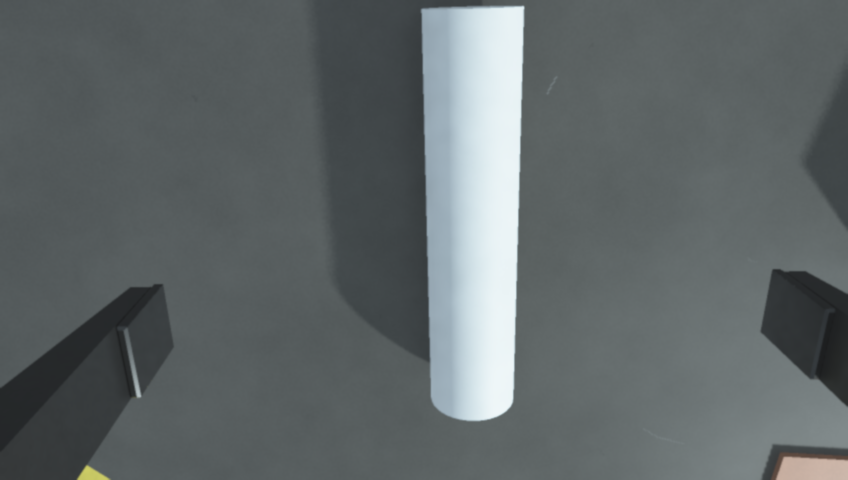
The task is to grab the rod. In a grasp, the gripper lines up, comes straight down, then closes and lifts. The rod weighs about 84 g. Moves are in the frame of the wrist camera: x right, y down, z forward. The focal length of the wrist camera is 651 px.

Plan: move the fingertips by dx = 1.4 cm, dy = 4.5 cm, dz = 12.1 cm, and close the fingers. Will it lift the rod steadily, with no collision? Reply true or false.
true
